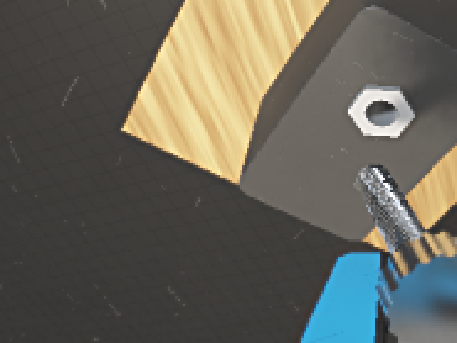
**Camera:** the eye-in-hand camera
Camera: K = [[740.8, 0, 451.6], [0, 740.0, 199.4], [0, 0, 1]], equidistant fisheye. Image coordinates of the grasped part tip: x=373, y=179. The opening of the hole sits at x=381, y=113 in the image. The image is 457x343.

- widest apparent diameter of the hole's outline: 34 px
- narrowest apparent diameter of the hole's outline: 26 px
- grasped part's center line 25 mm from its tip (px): x=400, y=228
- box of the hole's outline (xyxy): [364, 100, 398, 126]
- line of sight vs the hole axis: 39.8 degrees
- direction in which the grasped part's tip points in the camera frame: [-0.30, -0.39, 0.87]
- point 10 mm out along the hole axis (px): x=378, y=141
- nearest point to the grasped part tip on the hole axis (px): x=375, y=177
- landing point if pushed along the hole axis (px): x=379, y=115
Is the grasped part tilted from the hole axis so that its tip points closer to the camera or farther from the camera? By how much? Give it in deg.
23.9 degrees farther
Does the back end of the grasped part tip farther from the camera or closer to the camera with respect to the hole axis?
closer
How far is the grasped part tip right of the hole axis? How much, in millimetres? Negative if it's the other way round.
0
